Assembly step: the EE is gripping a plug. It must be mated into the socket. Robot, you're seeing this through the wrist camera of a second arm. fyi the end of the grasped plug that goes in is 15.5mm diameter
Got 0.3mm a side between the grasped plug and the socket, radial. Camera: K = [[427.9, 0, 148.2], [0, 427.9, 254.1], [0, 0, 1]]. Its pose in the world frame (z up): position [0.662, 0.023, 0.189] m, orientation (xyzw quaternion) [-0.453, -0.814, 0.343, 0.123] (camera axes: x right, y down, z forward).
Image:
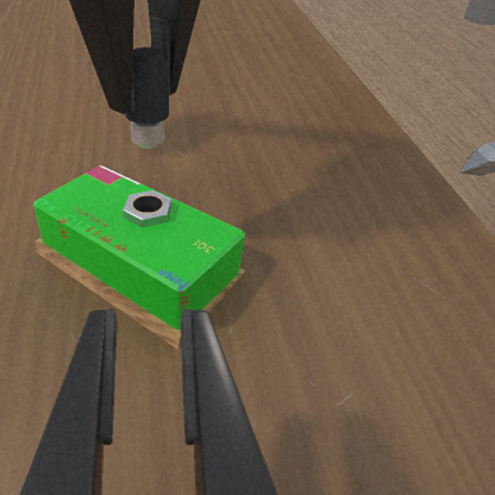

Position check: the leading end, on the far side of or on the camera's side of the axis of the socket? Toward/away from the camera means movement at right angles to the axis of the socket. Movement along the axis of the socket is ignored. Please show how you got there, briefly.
Leading end at (147, 142), socket at (147, 203)
Gap along the axis ≈ 37.2 mm
Pushed straight in, it lands at (149, 206)
Its miss has a component of 2.9 px towards the camera
Scale that way ≈ 1.08 px/mm
Offset = 2.9 / 1.08 = 2.7 mm
So: camera's side

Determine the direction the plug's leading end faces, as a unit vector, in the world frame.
[0.14, -0.02, -0.99]

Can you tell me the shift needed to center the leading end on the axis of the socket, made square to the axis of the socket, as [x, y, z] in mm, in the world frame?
[-1.7, -2.3, -0.2]

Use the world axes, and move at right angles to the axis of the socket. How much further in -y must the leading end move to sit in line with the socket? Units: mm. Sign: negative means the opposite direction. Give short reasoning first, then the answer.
Move right ≈ -0.9 mm, along [-0.58, 0.81, -0.09]
Move away from the camera ≈ 2.7 mm, along [-0.81, -0.58, -0.10]
y: -0.9 × 0.81 + 2.7 × -0.58 = -2.3 mm
So: 2.3

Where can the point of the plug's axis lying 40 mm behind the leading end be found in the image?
(145, 54)

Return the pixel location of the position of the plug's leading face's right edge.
(159, 142)

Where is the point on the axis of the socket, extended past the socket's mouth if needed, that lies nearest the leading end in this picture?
(145, 140)

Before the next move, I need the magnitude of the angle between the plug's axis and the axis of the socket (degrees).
0°
